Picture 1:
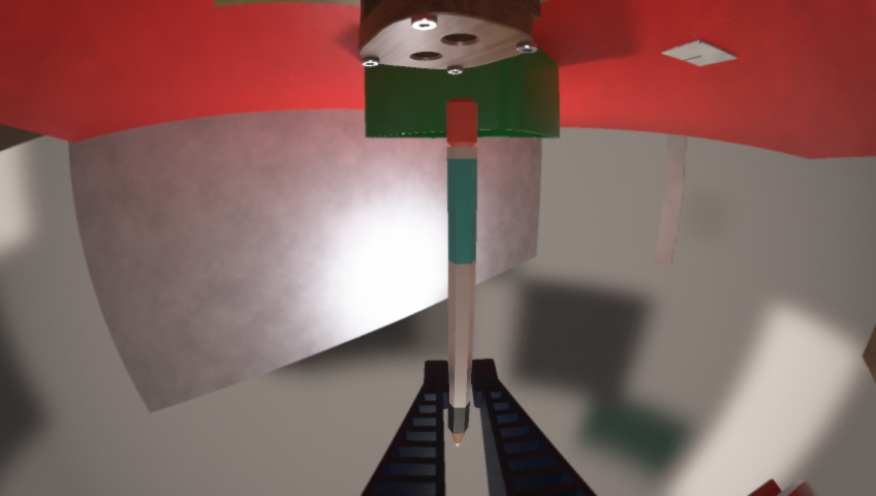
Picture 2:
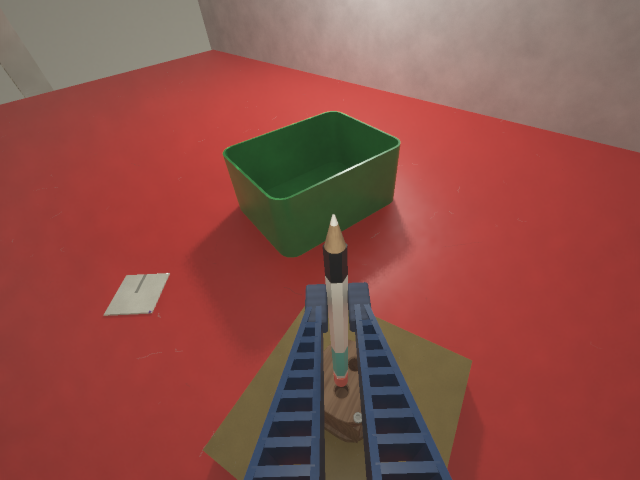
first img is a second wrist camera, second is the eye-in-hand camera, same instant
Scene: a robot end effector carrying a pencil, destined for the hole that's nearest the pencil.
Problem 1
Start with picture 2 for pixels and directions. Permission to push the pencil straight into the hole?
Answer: Yes. It's lined up and straight, so slide it straight in.
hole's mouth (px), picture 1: [460, 39]
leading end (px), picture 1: [461, 99]
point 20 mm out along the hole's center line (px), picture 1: [461, 120]
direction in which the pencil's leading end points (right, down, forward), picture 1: [-0.02, -0.95, -0.30]
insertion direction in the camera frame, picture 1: [-0.02, -0.95, -0.30]
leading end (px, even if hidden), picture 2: [341, 380]
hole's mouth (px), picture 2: [341, 390]
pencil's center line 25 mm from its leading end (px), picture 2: [340, 359]
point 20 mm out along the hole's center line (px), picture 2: [340, 376]
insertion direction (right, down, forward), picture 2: [0.05, 0.72, 0.70]
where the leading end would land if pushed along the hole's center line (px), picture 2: [341, 390]
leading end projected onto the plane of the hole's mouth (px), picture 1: [460, 39]
